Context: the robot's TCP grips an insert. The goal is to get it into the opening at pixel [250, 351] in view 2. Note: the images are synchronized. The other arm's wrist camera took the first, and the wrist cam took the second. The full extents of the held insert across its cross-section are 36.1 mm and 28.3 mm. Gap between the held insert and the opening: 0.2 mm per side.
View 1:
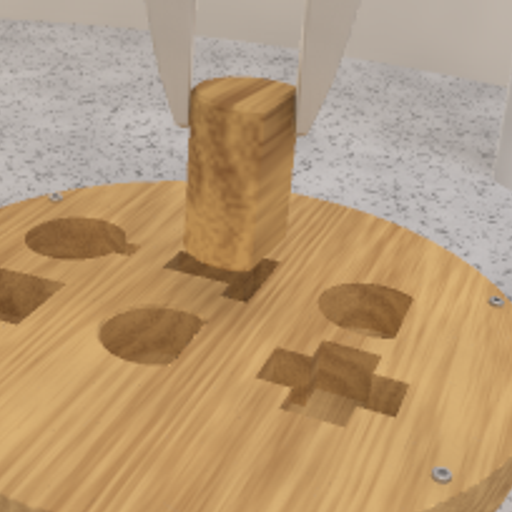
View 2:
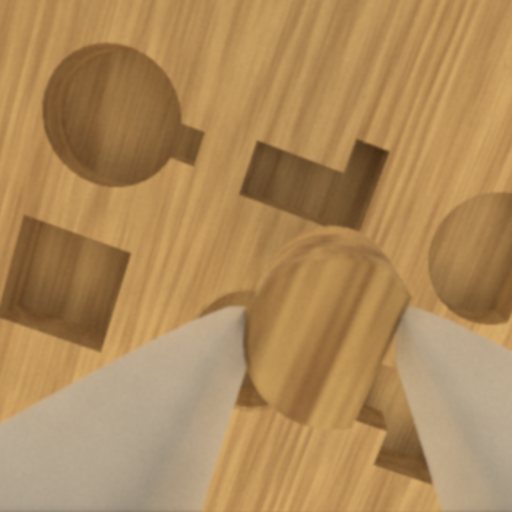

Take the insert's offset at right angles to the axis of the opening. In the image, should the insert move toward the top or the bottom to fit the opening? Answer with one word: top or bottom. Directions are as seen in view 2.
bottom

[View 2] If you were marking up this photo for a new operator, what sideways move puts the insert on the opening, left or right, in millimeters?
Left, 23.8 mm

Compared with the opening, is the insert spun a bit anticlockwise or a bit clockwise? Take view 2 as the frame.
clockwise

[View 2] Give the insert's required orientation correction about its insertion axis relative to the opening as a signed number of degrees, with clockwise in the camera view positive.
-3°
